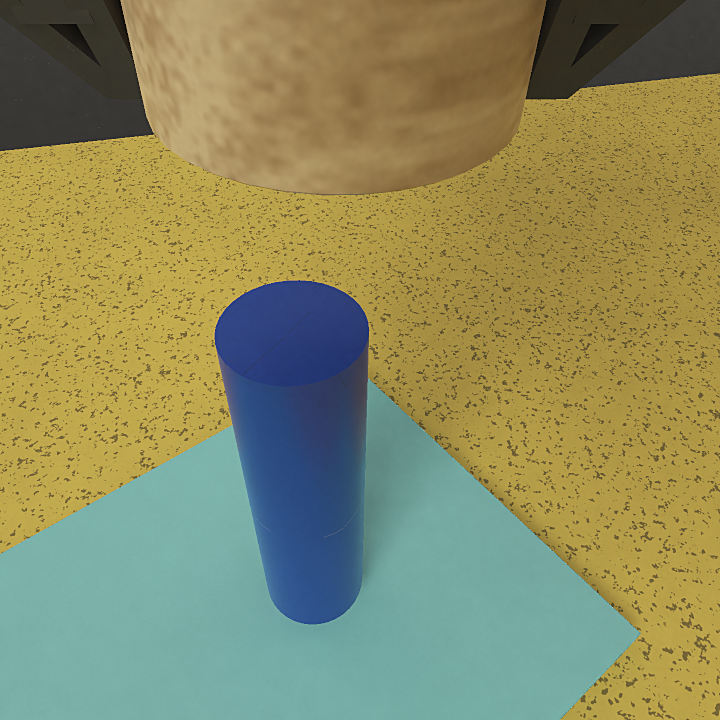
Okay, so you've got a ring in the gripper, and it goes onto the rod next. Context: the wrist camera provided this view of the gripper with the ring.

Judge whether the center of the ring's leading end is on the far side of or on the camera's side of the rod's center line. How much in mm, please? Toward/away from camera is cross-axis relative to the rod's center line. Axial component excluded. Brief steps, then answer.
Leading end at (335, 97), rod at (292, 328)
Gap along the axis ≈ 23.6 mm
Pushed straight on, it lands at (338, 283)
Its miss has a component of 43.4 px away from the camera
Scale that way ≈ 5.45 px/mm
Offset = 43.4 / 5.45 = 8.0 mm
So: 8.0 mm to the far side

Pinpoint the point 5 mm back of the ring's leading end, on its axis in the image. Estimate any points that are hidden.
(335, 44)

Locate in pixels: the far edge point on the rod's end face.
(291, 280)

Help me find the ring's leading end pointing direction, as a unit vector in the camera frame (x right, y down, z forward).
[-0.02, 0.69, 0.72]

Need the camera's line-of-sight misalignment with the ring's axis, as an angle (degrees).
66
